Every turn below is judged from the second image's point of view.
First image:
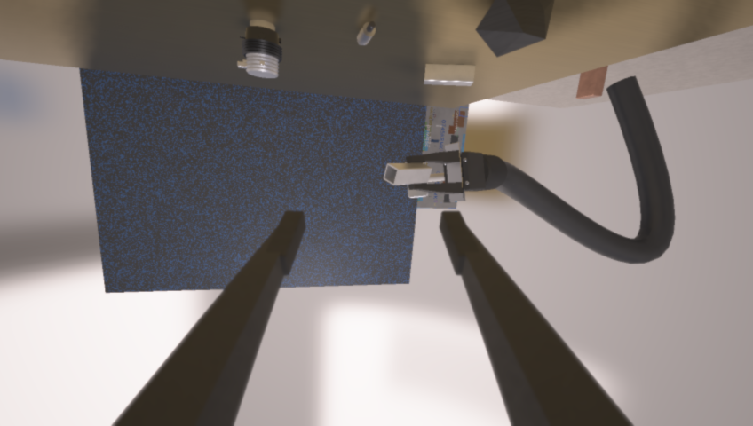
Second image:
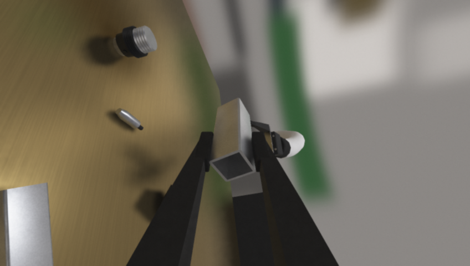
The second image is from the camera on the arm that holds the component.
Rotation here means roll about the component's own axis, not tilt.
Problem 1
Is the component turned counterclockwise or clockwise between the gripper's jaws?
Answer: counterclockwise
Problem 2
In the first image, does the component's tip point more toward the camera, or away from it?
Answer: toward
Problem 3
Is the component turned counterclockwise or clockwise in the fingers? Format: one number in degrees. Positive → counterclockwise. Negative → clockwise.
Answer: 29
